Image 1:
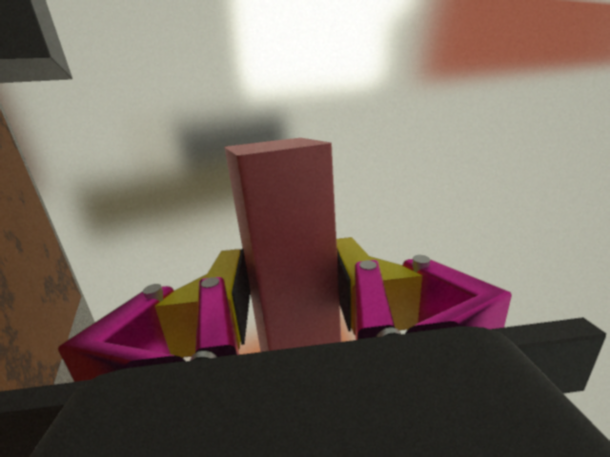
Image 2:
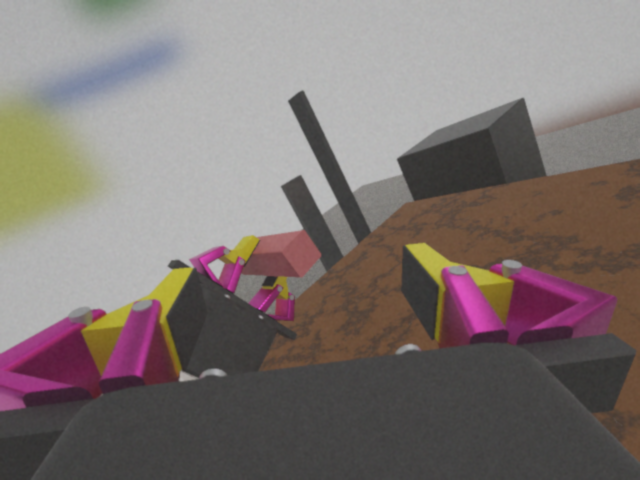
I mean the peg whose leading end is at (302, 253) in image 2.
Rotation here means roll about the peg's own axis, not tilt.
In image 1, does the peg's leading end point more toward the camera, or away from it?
Away

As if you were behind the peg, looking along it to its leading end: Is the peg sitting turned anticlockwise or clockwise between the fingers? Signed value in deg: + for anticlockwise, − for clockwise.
15.6

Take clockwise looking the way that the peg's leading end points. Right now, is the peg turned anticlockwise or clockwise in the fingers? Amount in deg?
Anticlockwise, 15.6 degrees

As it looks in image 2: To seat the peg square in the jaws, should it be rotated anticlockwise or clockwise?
Anticlockwise

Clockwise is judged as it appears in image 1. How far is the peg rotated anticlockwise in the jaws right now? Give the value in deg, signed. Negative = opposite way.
15.6
